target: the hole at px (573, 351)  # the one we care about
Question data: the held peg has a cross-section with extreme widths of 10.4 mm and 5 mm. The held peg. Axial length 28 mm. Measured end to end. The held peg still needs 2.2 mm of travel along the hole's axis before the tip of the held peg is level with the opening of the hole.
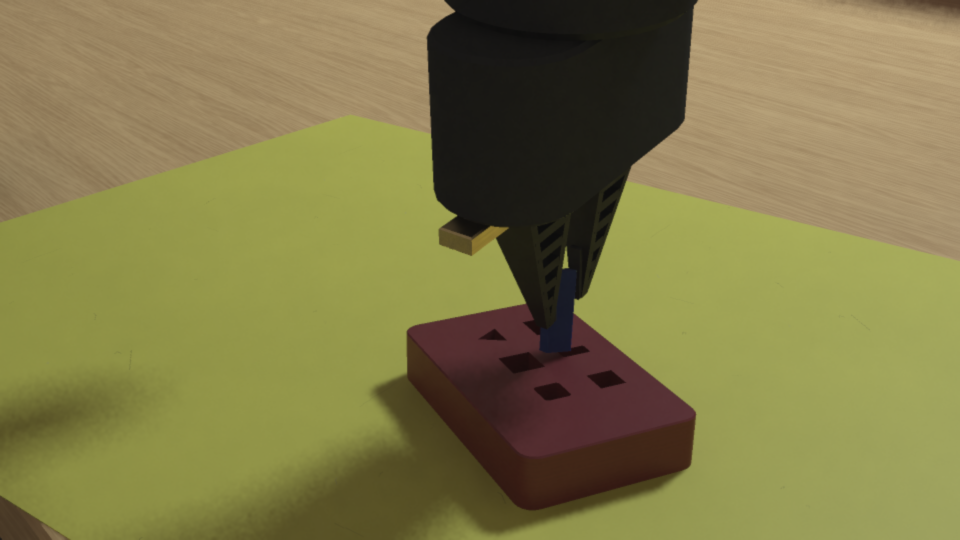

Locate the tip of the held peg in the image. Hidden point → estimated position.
(555, 350)
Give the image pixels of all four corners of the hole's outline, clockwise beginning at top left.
(556, 351), (583, 345), (590, 351), (563, 357)
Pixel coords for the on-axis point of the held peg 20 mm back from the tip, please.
(559, 292)
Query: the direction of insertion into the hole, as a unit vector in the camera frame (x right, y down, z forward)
[-0.01, 0.92, 0.40]
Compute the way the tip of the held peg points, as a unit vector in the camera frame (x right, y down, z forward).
[-0.06, 0.98, 0.17]
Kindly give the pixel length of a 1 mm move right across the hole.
2.9
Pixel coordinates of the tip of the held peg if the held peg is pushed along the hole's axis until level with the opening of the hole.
(554, 356)
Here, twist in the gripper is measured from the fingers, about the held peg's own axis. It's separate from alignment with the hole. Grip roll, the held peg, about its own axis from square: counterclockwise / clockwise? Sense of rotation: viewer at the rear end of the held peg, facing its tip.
Clockwise
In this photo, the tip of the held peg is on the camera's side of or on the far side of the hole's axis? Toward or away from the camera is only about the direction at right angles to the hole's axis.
Camera's side
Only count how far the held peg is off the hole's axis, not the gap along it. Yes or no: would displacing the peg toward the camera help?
No
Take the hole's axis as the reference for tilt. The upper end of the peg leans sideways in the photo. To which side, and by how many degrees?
Right, 2°
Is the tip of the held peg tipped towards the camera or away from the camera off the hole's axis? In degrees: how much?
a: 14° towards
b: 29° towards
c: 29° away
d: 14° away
a
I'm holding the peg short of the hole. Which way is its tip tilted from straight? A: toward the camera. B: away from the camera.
A
